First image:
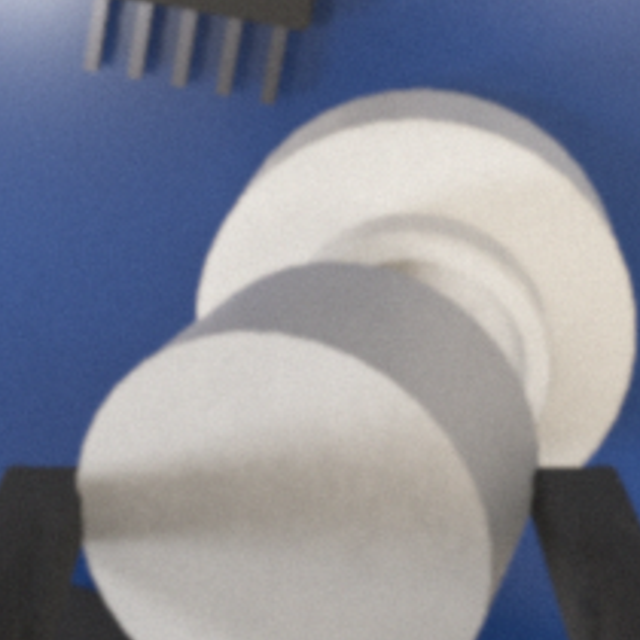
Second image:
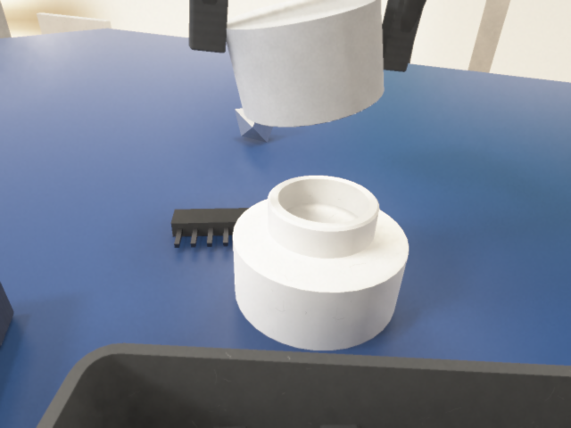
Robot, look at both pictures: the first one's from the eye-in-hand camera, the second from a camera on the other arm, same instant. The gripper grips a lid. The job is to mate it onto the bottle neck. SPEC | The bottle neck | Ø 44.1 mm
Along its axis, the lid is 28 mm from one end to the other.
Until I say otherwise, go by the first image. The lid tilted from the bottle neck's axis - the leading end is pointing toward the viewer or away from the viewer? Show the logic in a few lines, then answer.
Leading end at (350, 445)
20 mm back along its center line: (299, 511)
If it were straight, that would be at (336, 514)
The difference has a component of 5.0 px away from the viewer
At about 7.75 px/mm, that's 5.0 / 7.75 = 0.6 mm
Its back end leans asin(0.6 / 20) = 2° that way, so its leading end points toward the viewer
Answer: toward

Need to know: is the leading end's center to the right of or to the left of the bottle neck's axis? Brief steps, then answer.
Leading end at (350, 445), bottle neck at (410, 372)
Gap along the axis ≈ 38.7 mm
Pushed straight on, it lands at (370, 344)
Its miss has a component of 43.9 px to the left
Scale that way ≈ 6.55 px/mm
Offset = 43.9 / 6.55 = 6.7 mm
Answer: left

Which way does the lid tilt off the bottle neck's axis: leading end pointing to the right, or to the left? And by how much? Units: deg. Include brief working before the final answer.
Leading end at (350, 445)
20 mm back along its center line: (299, 511)
If it were straight, that would be at (336, 514)
The difference has a component of 37.6 px to the left
At about 8.66 px/mm, that's 37.6 / 8.66 = 4.3 mm
Its back end leans asin(4.3 / 20) = 12° that way, so its leading end points to the right
Answer: right, 12°

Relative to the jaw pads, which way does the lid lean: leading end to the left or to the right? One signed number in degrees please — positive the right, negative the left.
19

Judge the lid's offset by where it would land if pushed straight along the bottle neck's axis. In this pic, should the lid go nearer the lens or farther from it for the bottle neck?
Farther

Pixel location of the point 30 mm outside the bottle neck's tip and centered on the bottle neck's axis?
(401, 451)

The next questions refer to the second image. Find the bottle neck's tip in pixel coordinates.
(323, 198)

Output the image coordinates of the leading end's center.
(311, 97)

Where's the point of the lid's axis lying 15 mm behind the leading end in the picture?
(305, 53)

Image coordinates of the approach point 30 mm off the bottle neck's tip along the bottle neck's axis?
(330, 125)

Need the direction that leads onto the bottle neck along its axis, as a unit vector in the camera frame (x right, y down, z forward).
[-0.04, 0.86, 0.52]

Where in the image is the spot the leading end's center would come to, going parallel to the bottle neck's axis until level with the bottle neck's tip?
(305, 195)
